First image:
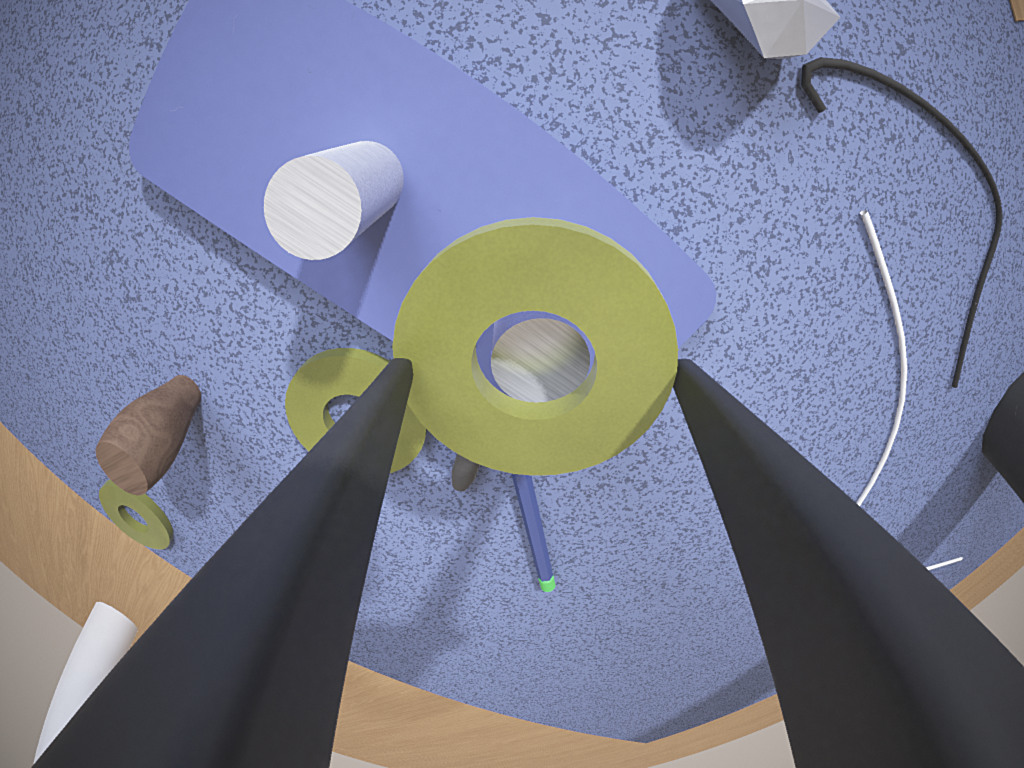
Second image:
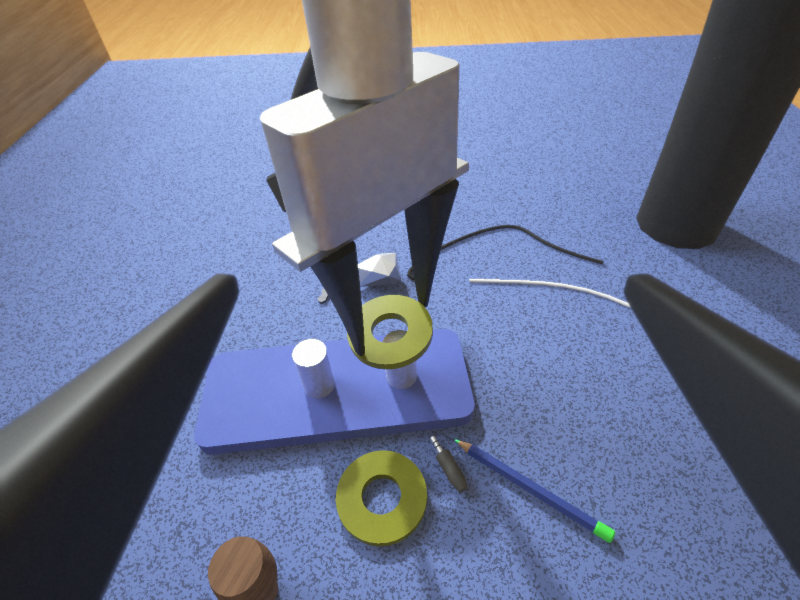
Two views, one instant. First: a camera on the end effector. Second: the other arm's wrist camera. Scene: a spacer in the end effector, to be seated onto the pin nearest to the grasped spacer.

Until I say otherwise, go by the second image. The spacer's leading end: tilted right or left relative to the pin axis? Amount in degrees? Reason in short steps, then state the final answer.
Leading end at (390, 333)
10 mm back along its center line: (388, 324)
If it were straight, that would be at (389, 323)
The difference has a component of 0.9 px left
At about 1.48 px/mm, that's 0.9 / 1.48 = 0.6 mm
Its rear end leans asin(0.6 / 10) = 3° that way, so its leading end points right
Answer: 3° right
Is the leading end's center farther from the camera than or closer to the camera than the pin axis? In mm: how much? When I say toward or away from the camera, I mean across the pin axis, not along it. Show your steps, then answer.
The second image: leading end at (390, 333), pin at (399, 342)
The first image: leading end at (535, 353), pin at (540, 363)
Let g be the gap along the axis, d the offset away from the second image's camera, and s the offset to the right in the second image
s ≈ -5.3 mm
In the second image it looks 6.9 mm out along the axis: 0.62 g + 0.79 d + 0.01 s = 6.9
In the first image it looks -2.3 mm out along the axis: 0.51 g - 0.6 d + 0.62 s = -2.3
Solving: g = 6.4 mm, d = 3.8 mm
Answer: 3.8 mm farther
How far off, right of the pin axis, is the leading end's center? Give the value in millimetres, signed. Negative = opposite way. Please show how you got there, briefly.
Leading end at (390, 333), pin at (399, 342)
Gap along the axis ≈ 6.5 mm
Pushed straight on, it lands at (391, 339)
Its miss has a component of 7.7 px left
Scale that way ≈ 1.43 px/mm
Offset = 7.7 / 1.43 = 5.4 mm
Answer: -5.4
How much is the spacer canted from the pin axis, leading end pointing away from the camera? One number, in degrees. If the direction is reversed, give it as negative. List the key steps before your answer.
If it were straight, the spacer would be seen about 39° from end-on
It's seen about 37° from end-on
Its rear end leans 39 - 37 = 2° closer to the camera, so its leading end points farther from the camera
Answer: 2
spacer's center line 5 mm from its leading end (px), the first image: (534, 364)
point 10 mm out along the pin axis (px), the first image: (542, 387)
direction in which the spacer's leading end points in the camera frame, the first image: [0.08, -0.53, 0.84]
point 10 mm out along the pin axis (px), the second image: (398, 333)
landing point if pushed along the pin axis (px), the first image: (534, 339)
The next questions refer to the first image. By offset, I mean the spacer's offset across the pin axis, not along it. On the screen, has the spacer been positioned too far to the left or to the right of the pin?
It has been positioned too far to the left.
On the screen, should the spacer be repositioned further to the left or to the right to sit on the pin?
It should be repositioned further to the right.
